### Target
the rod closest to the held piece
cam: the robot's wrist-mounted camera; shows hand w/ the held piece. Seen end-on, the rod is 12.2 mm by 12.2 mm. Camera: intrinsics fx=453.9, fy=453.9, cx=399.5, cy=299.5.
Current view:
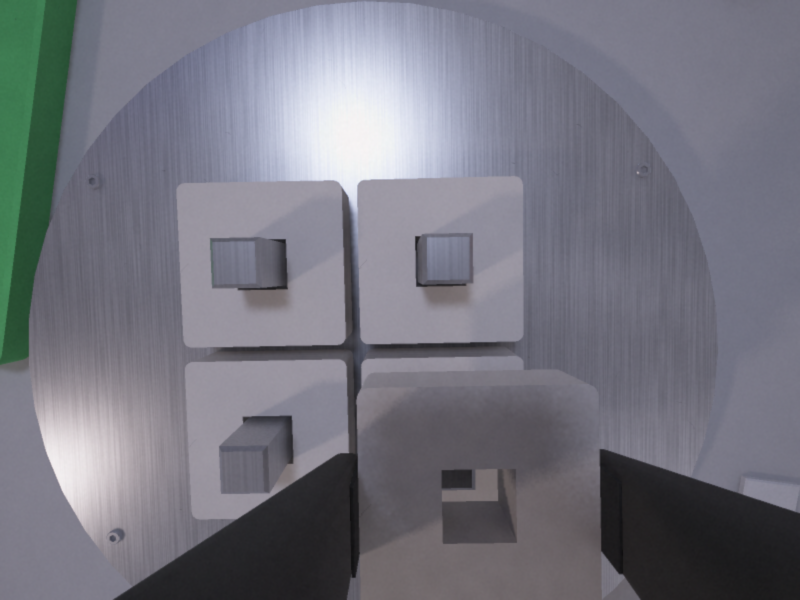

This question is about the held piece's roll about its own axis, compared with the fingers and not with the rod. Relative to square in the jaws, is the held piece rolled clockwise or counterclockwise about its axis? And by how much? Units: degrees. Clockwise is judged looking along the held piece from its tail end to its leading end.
0.0°
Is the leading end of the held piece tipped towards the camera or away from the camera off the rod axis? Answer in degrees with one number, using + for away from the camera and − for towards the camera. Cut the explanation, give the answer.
2.8
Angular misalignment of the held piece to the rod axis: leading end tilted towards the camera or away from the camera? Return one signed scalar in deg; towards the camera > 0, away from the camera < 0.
-2.8
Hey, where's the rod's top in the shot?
[451, 468]
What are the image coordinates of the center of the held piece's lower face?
[466, 470]
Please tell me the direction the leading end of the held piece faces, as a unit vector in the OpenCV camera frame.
[0.01, -0.01, 1.00]
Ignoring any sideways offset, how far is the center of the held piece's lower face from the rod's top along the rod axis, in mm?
4.7 mm
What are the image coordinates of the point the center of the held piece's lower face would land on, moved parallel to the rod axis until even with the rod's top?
[463, 462]
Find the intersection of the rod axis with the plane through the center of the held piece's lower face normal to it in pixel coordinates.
[453, 476]
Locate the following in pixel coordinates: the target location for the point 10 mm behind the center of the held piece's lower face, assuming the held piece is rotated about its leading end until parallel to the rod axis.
[473, 490]
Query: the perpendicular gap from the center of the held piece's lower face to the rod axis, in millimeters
3.4
